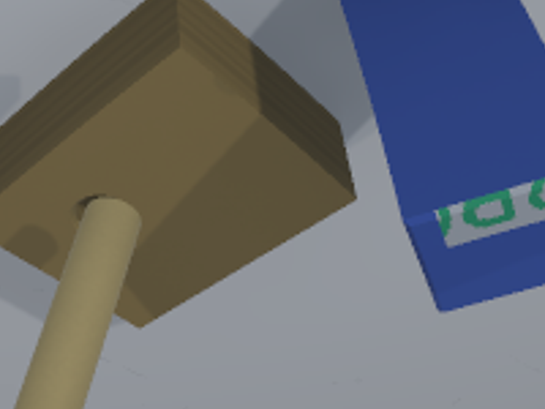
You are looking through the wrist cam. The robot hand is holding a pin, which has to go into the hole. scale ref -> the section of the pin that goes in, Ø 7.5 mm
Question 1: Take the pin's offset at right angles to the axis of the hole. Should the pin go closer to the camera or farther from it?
Farther

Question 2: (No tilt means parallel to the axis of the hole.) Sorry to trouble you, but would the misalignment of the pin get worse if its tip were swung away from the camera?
No

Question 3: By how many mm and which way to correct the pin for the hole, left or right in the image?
2 mm left

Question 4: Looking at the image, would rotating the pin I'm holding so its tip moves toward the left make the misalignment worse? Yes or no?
No

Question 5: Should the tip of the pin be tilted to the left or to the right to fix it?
The tip should be tilted to the left.

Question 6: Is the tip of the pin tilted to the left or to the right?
The tip is tilted to the right.
